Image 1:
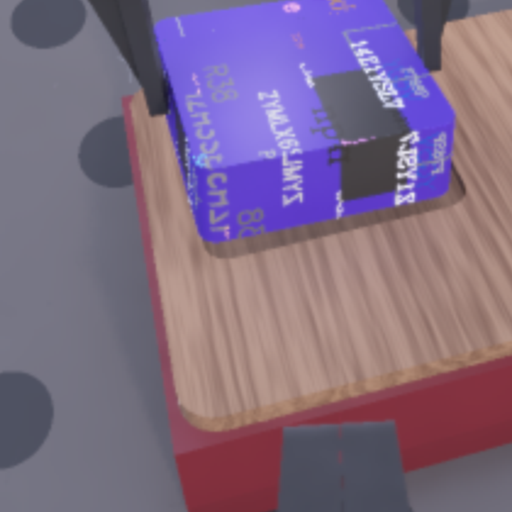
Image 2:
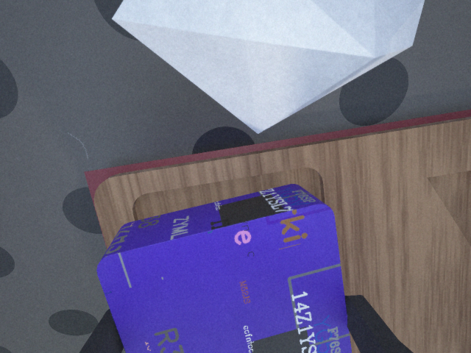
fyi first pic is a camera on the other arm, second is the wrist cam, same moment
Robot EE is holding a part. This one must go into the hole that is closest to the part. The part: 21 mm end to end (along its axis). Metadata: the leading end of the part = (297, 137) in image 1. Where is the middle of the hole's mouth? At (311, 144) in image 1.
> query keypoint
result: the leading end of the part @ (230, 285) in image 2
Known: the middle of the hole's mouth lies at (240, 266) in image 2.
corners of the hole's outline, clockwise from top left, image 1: (171, 94), (394, 48), (473, 201), (207, 264)
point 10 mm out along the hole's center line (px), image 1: (308, 113)
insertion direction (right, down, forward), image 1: [0.06, 0.84, 0.55]
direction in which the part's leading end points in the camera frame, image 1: [-0.02, 0.85, 0.52]
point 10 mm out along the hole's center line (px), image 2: (242, 283)
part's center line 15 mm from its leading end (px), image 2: (237, 315)
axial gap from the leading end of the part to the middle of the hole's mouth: 6 mm
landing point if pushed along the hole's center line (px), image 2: (230, 275)
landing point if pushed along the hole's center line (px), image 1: (298, 155)
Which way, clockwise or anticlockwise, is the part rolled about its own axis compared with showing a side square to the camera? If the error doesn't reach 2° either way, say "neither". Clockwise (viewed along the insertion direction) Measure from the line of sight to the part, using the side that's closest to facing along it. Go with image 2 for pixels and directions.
neither
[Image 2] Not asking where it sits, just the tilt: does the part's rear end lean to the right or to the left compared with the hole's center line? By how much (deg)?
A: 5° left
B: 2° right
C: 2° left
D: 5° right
D
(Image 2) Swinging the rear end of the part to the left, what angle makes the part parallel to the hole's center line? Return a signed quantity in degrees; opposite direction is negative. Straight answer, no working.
5
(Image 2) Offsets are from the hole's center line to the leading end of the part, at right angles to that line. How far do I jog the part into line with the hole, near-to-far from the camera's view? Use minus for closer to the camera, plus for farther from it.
-3 mm
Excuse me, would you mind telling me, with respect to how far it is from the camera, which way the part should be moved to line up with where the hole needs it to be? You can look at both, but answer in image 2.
Nearer the camera
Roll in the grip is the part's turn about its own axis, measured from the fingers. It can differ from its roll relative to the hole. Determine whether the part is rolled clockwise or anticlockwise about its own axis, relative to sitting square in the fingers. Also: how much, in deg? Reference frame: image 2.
9° anticlockwise
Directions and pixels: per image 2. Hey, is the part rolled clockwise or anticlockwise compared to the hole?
anticlockwise
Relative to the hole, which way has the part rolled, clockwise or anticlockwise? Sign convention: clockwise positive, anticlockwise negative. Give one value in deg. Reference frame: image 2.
-3
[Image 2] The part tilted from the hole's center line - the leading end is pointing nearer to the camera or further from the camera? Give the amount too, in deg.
1° further
